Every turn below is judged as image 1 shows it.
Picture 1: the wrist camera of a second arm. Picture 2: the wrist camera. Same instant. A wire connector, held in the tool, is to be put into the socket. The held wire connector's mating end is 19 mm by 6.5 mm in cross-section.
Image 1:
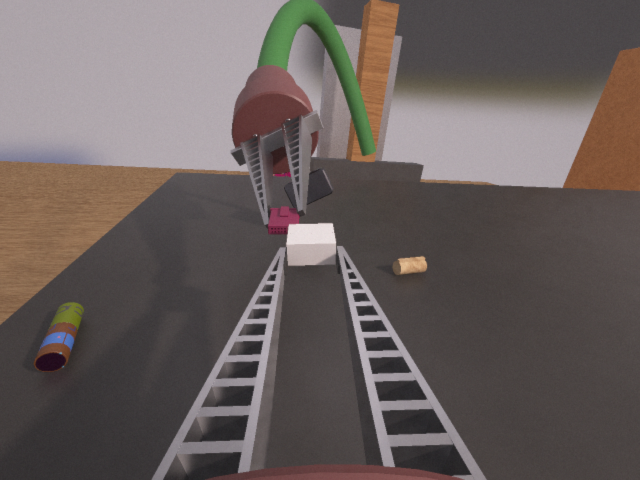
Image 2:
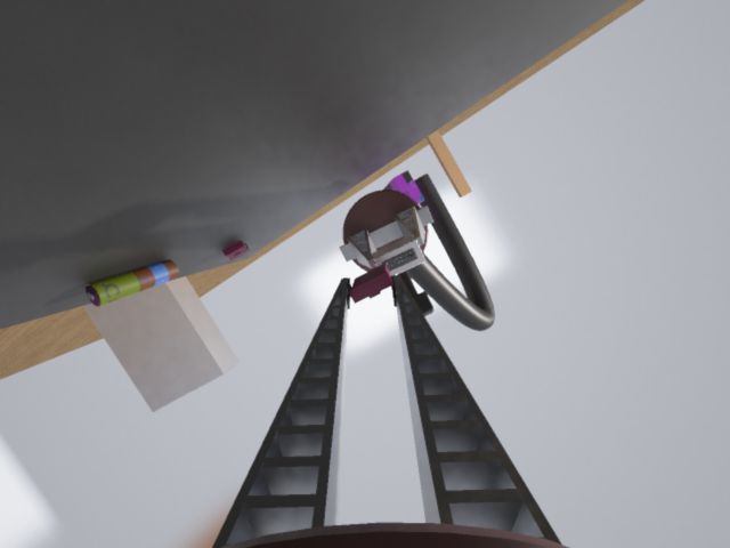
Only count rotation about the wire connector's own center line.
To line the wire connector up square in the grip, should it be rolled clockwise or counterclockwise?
counterclockwise
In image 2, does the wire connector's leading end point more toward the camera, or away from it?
away
